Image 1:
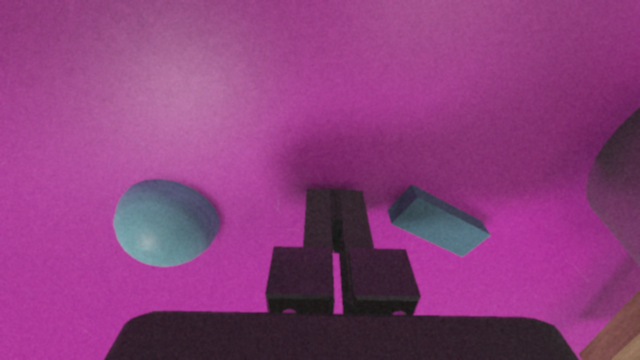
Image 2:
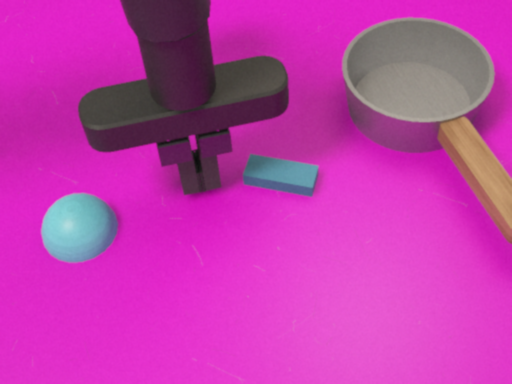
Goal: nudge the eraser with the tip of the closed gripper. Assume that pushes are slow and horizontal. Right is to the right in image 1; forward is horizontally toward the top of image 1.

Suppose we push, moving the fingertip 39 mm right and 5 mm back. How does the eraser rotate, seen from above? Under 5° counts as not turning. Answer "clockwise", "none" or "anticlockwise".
none
